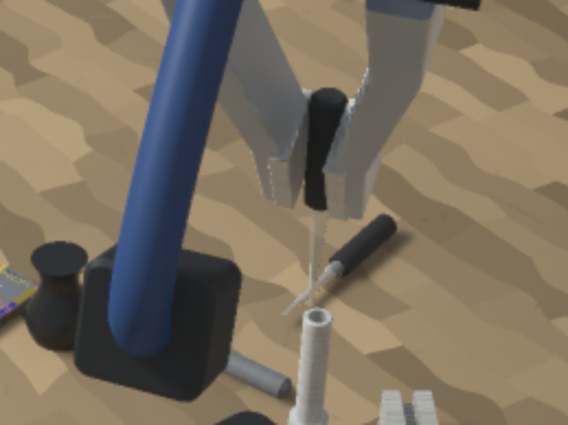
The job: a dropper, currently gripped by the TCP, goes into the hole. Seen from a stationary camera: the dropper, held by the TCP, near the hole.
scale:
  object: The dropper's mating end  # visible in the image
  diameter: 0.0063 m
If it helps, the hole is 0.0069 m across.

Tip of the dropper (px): (311, 304)
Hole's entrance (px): (318, 316)
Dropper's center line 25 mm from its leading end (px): (316, 247)
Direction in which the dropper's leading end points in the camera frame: [0.04, 0.75, 0.66]
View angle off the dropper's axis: 48°
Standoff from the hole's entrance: 6.2 mm
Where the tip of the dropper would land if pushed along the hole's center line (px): (310, 319)

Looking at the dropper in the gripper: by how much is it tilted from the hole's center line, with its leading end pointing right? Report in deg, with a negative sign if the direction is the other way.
0

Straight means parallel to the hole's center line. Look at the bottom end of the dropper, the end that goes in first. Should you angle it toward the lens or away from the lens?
toward

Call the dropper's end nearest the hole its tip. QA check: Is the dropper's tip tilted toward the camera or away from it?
The tip is tilted 4° away from the camera.

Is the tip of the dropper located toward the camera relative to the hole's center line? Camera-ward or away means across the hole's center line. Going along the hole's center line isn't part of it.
Yes

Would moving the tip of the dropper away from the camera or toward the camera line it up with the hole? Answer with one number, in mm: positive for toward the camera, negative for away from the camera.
-1.9
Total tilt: 4°
